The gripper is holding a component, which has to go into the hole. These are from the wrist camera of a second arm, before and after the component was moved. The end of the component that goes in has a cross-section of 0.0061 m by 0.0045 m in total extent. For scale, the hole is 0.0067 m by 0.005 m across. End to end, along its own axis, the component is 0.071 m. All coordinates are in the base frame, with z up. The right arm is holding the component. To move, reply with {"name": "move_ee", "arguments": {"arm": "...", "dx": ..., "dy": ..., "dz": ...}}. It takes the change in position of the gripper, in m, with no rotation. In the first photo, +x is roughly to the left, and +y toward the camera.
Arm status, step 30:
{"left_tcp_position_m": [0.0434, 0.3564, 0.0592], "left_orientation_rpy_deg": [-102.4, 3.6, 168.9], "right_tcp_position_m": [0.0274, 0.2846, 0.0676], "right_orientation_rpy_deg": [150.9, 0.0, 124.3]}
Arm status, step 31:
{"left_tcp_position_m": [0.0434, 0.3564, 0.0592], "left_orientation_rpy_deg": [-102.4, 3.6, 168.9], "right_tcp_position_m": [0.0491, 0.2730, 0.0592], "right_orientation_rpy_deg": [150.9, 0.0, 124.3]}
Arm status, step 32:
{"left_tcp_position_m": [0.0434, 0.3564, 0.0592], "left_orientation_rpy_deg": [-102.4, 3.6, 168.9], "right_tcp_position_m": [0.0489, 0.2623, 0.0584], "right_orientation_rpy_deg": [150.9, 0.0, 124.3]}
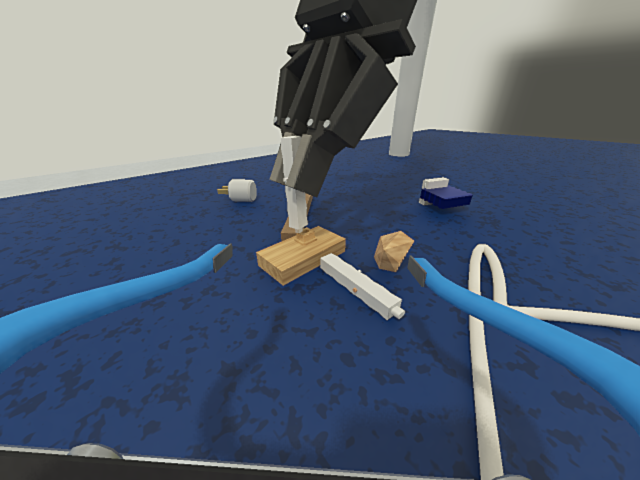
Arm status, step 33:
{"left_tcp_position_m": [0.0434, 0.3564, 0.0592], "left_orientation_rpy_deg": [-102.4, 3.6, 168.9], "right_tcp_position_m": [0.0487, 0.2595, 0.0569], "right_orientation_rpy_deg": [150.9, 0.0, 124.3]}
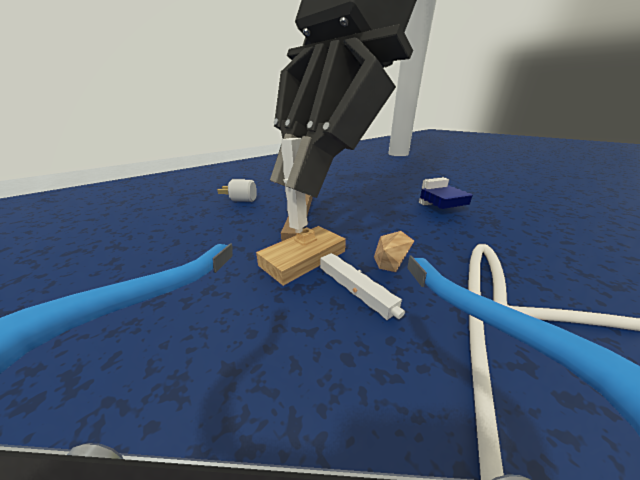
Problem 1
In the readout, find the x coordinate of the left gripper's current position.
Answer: 0.0434 m
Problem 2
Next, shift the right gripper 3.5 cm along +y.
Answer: {"name": "move_ee", "arguments": {"arm": "right", "dx": 0.0000, "dy": 0.0350, "dz": 0.0000}}
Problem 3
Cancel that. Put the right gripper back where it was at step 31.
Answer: {"name": "move_ee", "arguments": {"arm": "right", "dx": 0.0004, "dy": 0.0135, "dz": 0.0023}}
